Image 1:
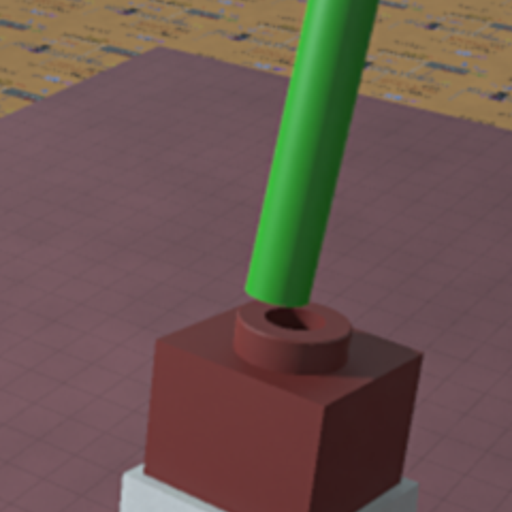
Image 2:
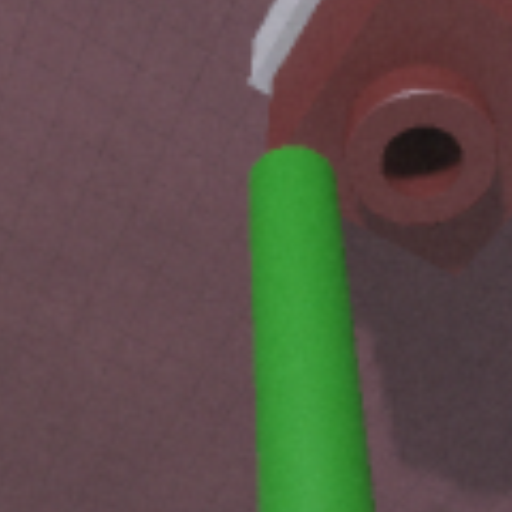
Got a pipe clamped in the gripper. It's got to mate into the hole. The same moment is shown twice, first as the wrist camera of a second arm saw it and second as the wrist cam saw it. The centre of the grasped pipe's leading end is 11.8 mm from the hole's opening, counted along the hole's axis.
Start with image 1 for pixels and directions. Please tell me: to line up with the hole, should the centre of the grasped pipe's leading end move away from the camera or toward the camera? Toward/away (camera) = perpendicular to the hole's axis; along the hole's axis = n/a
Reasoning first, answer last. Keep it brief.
Image 1: leading end at (277, 295), hole at (295, 318)
Image 2: leading end at (292, 183), hole at (422, 163)
Let g be the gap along the axis, d the offset away from image 1's camera, and s the offset to the right in image 1
s ≈ -4.0 mm
In image 1 it looks 3.9 mm out along the axis: 0.93 g + 0.36 d = 3.9
In image 2 it looks -18.2 mm across the axis (right is positive): 0.98 d - 0.18 s = -18.2
Solving: g = 11.7 mm, d = -19.3 mm
So: Away
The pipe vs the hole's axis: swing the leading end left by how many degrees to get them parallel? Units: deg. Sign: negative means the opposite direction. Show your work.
Leading end at (277, 295)
50 mm back along its center line: (337, 29)
If it were straight, that would be at (312, 27)
The difference has a component of 25.2 px right
At about 5.73 px/mm, that's 25.2 / 5.73 = 4.4 mm
Its back end leans asin(4.4 / 50) = 5° that way, so its leading end points left
So: -5
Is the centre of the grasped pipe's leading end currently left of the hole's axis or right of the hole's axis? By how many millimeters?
Left, 4.0 mm
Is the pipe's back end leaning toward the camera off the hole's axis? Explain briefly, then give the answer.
Leading end at (277, 295)
50 mm back along its center line: (337, 29)
If it were straight, that would be at (312, 27)
The difference has a component of 3.3 px away from the camera
At about 0.99 px/mm, that's 3.3 / 0.99 = 3.3 mm
Its back end leans asin(3.3 / 50) = 4° that way, so its leading end points toward the camera
So: No
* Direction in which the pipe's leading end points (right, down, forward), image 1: [-0.20, 0.92, 0.34]
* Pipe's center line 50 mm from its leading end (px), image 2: (315, 484)
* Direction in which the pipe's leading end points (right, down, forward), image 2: [-0.11, -0.80, 0.59]
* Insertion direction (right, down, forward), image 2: [-0.04, -0.75, 0.66]
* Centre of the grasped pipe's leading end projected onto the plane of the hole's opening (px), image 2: (294, 137)
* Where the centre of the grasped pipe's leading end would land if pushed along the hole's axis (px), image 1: (270, 352)
